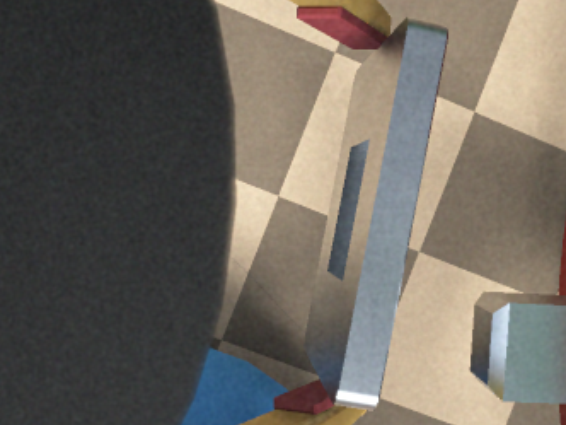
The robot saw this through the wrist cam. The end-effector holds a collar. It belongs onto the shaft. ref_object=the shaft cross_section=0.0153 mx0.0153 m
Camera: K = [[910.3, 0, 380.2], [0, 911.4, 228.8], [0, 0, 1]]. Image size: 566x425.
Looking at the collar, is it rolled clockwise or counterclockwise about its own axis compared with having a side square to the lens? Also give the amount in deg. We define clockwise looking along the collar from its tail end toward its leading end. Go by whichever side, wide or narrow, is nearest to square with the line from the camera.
Counterclockwise, 1.1°

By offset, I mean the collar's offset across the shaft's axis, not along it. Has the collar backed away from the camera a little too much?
Yes

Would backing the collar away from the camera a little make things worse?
Yes

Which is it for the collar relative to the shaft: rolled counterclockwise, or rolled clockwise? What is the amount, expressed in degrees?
Counterclockwise, 1.4°

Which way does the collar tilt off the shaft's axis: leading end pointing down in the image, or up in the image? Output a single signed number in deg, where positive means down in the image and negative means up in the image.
+7.3

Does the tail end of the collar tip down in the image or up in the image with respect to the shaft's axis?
Up

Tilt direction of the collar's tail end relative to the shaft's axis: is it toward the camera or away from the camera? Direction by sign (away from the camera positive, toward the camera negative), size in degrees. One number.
-1.3
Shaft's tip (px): (480, 343)
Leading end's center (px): (381, 216)
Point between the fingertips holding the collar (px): (362, 213)
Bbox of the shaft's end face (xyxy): [469, 304, 492, 385]
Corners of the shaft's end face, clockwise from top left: (474, 304), (492, 313), (487, 385), (469, 370)
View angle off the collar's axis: 80.5°
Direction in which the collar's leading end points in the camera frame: [0.97, 0.19, 0.17]
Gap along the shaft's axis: 14.7 mm
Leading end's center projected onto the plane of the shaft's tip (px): (461, 221)
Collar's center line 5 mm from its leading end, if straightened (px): (353, 214)
